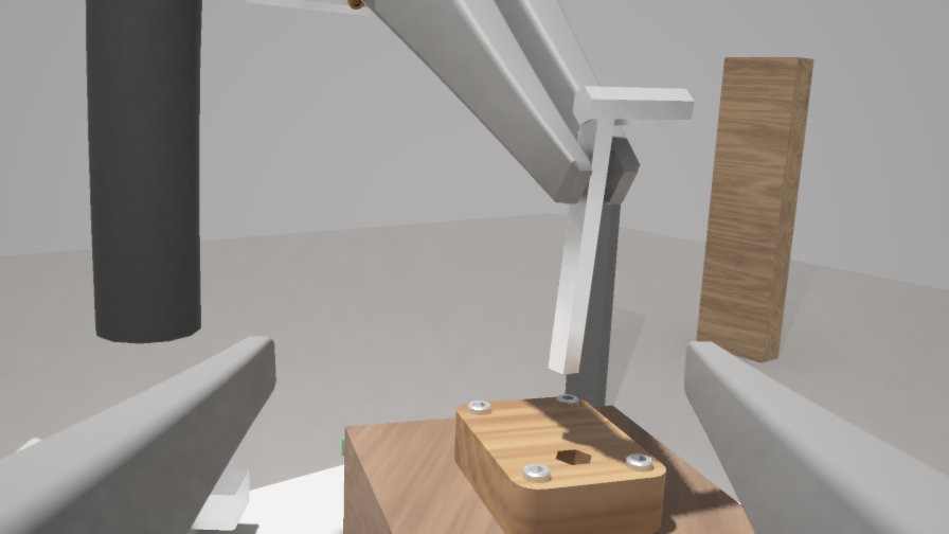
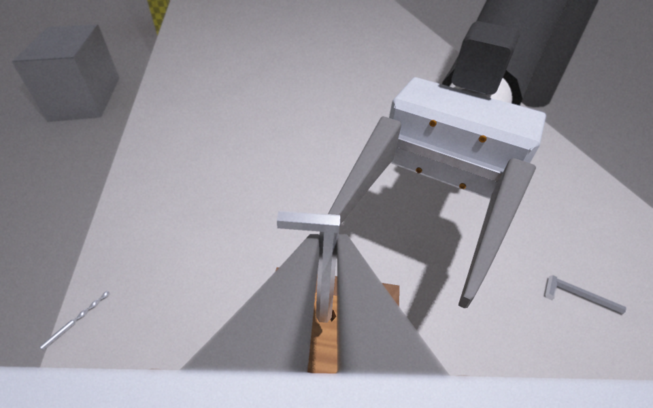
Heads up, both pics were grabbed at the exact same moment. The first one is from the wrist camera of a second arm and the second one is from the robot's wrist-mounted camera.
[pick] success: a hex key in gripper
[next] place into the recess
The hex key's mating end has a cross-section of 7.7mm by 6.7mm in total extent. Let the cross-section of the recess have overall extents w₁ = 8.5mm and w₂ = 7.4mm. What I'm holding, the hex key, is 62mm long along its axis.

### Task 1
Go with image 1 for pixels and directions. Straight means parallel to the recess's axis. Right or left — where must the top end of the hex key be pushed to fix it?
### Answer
It must be pushed to the left.
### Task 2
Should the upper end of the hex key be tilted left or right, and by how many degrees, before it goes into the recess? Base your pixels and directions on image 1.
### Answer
Left, 4 degrees
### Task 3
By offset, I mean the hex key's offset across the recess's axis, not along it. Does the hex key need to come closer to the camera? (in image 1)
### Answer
Yes.
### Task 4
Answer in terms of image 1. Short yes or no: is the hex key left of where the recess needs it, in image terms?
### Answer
Yes
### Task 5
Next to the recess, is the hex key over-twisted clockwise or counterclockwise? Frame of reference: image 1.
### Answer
counterclockwise
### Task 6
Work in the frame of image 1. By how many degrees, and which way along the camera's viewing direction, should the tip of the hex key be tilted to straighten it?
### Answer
8° toward the camera
